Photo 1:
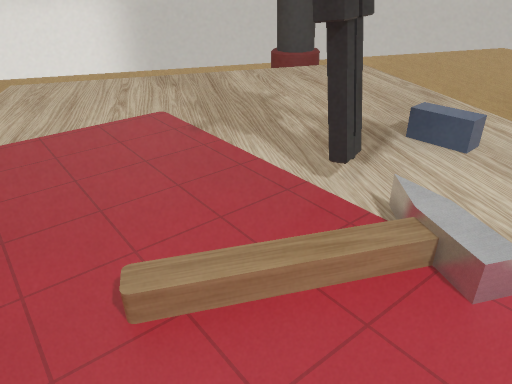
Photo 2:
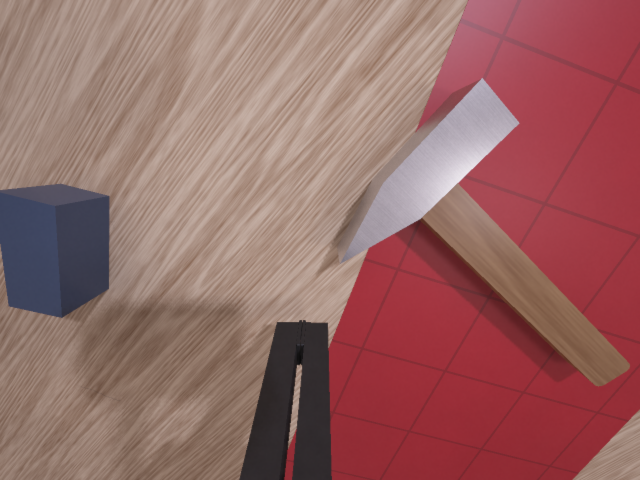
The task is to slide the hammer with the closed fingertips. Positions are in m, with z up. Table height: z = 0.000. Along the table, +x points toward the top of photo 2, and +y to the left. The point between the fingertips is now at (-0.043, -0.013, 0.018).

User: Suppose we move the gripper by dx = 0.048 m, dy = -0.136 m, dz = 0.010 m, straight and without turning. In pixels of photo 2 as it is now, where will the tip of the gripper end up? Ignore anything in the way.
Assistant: (611, 254)

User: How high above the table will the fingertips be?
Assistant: 0.029 m

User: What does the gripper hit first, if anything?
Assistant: Nothing
